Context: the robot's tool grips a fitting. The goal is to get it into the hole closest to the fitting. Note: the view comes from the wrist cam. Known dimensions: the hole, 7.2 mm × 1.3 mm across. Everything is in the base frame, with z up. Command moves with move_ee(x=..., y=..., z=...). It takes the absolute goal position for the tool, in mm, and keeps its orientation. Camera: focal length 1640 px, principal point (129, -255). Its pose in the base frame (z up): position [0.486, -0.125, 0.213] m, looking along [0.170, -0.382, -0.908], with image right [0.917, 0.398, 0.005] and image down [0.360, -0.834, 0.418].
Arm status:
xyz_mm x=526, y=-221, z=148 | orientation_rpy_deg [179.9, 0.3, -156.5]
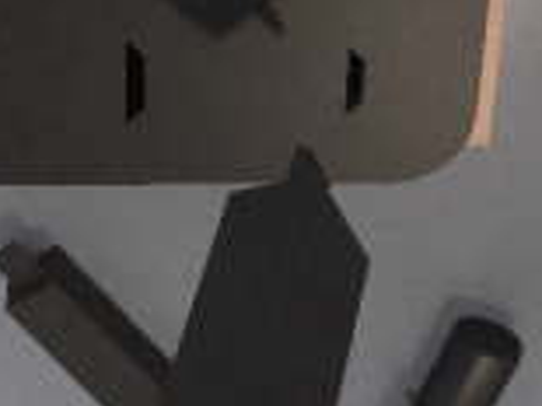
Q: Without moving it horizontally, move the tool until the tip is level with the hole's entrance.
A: move_ee(x=526, y=-221, z=136)
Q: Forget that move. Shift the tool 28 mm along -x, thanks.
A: move_ee(x=498, y=-221, z=148)
